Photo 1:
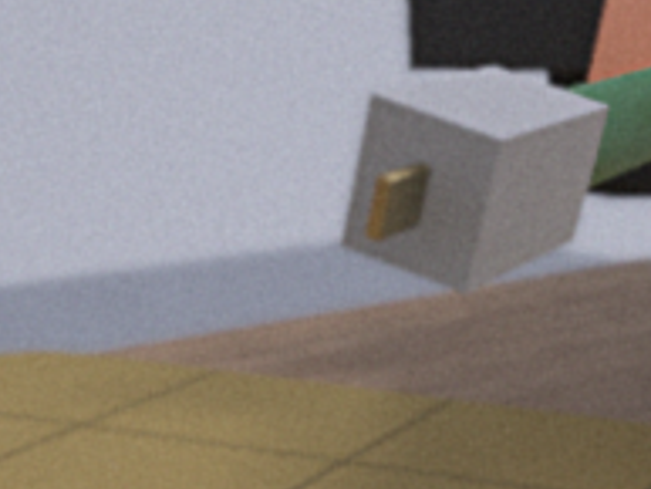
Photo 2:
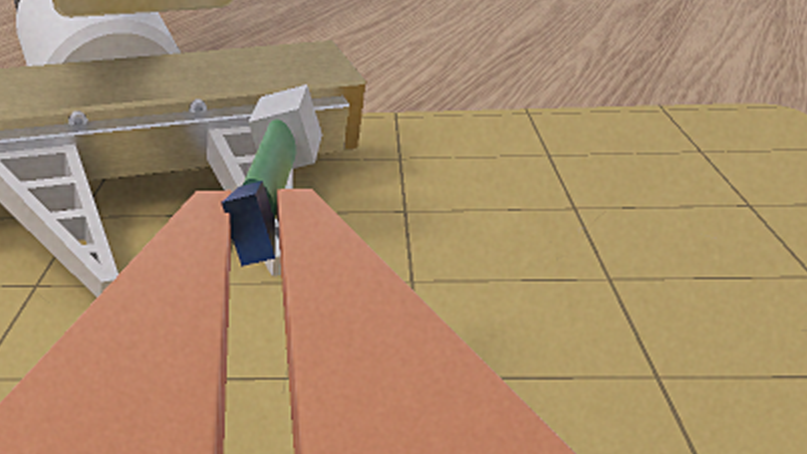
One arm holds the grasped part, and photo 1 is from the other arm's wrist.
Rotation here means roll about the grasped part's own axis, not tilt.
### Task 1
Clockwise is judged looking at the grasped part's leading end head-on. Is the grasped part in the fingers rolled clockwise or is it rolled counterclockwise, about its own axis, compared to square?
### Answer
Clockwise
